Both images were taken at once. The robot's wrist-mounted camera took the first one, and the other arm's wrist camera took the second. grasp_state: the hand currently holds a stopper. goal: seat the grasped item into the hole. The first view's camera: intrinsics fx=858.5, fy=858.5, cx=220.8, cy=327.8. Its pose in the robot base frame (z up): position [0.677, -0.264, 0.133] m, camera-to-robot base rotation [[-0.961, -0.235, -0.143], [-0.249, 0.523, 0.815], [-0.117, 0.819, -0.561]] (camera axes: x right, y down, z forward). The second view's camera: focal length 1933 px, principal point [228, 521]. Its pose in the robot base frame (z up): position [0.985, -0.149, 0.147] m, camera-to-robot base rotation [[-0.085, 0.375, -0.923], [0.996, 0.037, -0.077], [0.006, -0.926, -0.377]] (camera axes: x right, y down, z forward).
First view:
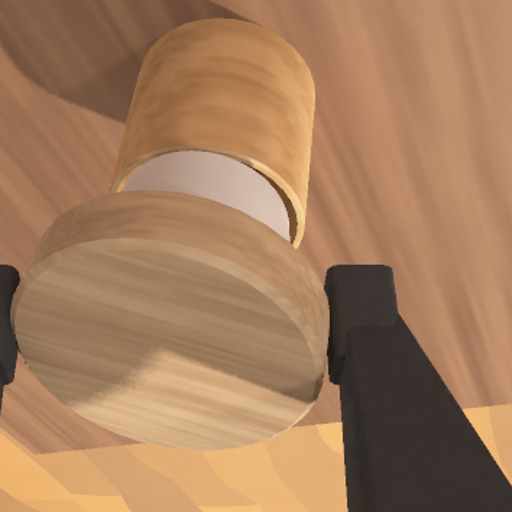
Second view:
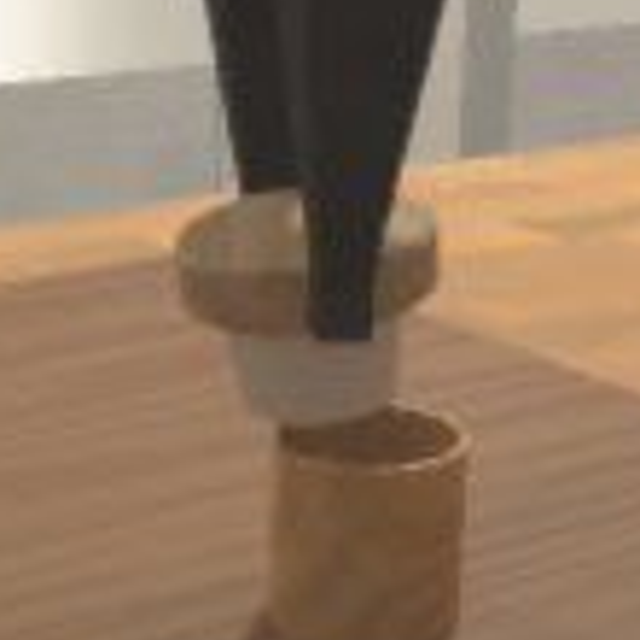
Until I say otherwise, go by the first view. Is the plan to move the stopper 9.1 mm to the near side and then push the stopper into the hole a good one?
No. That move goes the wrong way. Swing the stopper's tail end 4.5 degrees right and 6.4 degrees to the far side, pivoting on its leading end. Shift the stopper 9.1 mm to the far side. Then push it straight in.
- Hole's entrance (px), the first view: [204, 221]
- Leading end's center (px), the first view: [204, 221]
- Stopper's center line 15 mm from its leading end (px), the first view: [185, 287]
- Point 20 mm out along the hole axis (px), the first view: [189, 313]
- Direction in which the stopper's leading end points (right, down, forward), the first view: [0.18, -0.74, 0.65]
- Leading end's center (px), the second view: [318, 391]
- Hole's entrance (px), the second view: [368, 434]
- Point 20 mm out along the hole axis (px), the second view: [372, 323]
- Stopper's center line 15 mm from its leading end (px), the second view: [311, 310]
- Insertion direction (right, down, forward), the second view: [-0.01, 0.93, 0.38]
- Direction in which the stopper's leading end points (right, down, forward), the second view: [0.10, 0.89, 0.45]
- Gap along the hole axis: 7.9 mm
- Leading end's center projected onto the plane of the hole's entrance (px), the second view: [317, 434]
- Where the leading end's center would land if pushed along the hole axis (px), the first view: [210, 185]
